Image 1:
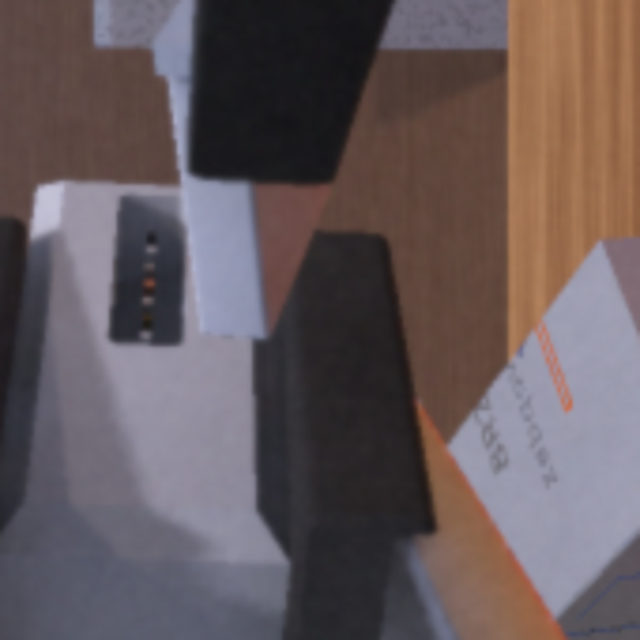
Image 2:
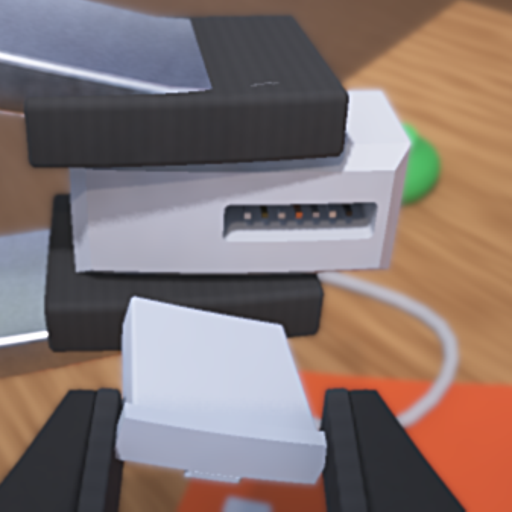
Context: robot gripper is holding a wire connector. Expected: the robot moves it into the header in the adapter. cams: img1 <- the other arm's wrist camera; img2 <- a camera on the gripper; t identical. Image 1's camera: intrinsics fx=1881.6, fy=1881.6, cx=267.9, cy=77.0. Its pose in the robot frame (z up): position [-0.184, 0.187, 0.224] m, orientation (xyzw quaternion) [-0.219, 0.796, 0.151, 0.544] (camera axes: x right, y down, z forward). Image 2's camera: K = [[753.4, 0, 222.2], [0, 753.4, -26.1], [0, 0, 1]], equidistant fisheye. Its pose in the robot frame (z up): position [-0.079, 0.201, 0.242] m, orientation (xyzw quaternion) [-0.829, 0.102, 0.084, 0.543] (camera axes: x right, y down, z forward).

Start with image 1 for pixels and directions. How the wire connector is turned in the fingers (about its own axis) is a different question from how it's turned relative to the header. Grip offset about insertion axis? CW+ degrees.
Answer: +17°

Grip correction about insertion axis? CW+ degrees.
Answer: -17°

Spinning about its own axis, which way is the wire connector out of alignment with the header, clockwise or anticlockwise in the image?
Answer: It's out clockwise.

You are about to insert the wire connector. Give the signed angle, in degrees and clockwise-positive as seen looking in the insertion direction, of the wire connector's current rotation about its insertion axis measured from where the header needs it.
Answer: +16°

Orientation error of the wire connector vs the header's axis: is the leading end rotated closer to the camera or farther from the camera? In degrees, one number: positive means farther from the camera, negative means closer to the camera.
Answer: -3

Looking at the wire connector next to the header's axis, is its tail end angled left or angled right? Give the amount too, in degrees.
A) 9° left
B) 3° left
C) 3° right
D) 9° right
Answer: A

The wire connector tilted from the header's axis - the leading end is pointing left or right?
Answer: right

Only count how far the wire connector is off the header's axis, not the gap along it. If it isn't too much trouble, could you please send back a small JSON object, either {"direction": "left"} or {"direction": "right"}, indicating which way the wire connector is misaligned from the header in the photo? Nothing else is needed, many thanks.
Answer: {"direction": "right"}

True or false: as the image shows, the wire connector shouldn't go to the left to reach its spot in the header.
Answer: False

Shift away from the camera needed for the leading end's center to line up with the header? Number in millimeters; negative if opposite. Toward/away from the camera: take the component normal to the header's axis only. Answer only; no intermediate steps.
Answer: +11

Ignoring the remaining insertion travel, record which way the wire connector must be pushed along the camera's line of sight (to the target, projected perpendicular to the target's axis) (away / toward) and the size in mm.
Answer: Away, 11 mm
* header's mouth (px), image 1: (150,266)
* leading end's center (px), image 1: (268,261)
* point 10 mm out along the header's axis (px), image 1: (155,151)
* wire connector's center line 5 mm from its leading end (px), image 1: (261,196)
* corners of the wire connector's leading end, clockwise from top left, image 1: (267,190), (330,194), (270,342), (199,337)
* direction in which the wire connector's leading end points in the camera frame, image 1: [0.09, 0.88, 0.47]
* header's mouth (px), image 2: (300,222)
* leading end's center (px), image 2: (203,327)
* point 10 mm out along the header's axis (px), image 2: (313,276)
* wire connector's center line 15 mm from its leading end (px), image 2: (217,414)
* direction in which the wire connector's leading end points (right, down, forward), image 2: [-0.11, -0.13, 0.99]
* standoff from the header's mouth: 9 mm
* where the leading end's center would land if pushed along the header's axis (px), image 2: (201,275)
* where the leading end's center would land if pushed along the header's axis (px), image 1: (258,372)
